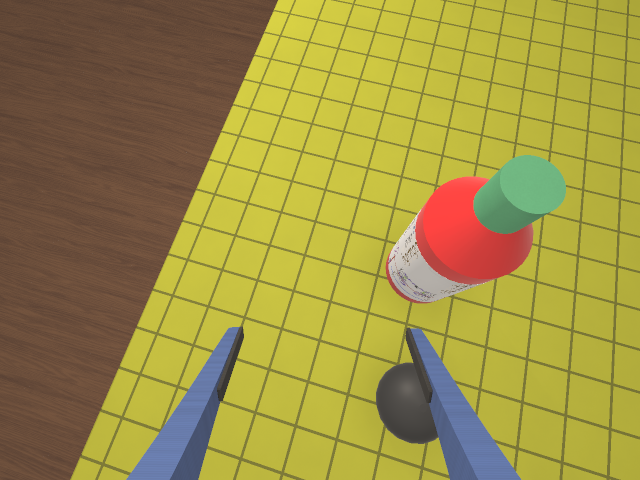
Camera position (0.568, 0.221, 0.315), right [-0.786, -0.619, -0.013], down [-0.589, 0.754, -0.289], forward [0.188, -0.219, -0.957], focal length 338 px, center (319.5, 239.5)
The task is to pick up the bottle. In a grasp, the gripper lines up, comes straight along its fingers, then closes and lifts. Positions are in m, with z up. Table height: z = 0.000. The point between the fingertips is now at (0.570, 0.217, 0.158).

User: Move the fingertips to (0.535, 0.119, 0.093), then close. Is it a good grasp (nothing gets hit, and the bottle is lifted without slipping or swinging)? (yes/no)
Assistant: yes

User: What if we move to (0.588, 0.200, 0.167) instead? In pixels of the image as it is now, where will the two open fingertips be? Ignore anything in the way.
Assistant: (235, 273) and (398, 274)

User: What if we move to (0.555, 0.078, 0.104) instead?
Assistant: (414, 183) and (521, 183)
